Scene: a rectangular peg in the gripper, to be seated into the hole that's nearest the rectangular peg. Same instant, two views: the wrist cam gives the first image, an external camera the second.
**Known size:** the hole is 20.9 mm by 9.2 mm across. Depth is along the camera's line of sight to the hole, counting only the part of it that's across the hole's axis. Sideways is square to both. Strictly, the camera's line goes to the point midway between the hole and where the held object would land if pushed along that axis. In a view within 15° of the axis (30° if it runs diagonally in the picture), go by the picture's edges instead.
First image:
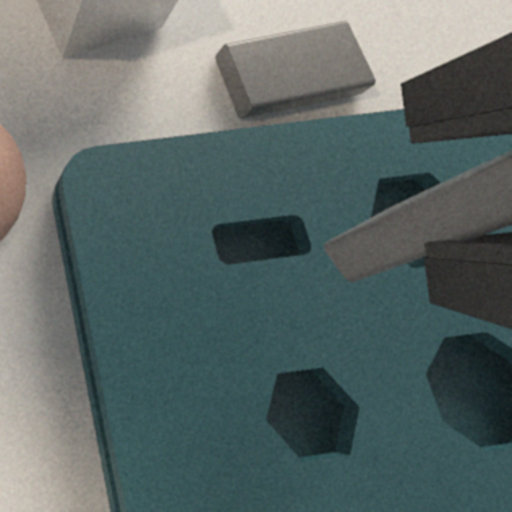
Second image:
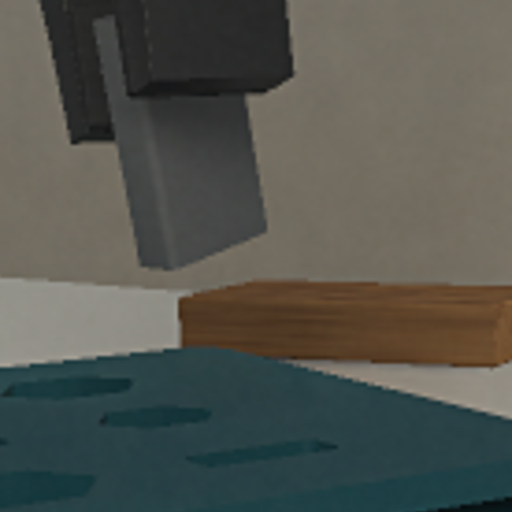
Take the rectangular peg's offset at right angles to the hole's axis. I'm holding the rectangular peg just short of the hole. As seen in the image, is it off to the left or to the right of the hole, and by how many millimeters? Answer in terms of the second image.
To the left, 6.4 mm
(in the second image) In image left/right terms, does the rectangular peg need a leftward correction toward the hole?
No
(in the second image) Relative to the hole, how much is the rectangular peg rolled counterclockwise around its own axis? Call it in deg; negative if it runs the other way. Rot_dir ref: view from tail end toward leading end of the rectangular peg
19
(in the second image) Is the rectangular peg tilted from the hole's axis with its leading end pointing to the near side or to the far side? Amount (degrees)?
Far side, 10°
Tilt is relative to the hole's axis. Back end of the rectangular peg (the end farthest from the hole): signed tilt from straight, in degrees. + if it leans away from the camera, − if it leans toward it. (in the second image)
-10°
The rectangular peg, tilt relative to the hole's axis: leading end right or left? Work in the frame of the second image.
Right
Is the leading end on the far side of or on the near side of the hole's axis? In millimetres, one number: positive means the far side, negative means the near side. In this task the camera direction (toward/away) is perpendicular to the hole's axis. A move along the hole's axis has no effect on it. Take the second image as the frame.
5.6
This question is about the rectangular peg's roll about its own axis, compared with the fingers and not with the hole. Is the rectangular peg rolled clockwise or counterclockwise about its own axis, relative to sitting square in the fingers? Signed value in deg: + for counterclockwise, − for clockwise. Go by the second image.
17
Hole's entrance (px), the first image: [261, 239]
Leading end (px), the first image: [373, 243]
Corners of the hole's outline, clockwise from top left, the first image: [209, 225], [301, 213], [314, 253], [220, 265]
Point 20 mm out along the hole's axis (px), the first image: [313, 215]
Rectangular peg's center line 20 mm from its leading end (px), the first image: [484, 196]
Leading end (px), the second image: [205, 248]
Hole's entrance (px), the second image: [262, 452]
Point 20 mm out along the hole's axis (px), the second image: [254, 309]
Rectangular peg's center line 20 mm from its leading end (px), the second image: [179, 104]
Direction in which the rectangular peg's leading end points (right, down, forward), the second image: [0.13, 0.91, 0.39]
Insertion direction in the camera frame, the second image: [0.03, 0.97, 0.23]
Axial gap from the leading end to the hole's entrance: 28.2 mm
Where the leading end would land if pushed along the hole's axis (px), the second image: [216, 447]
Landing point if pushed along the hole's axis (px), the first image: [286, 272]
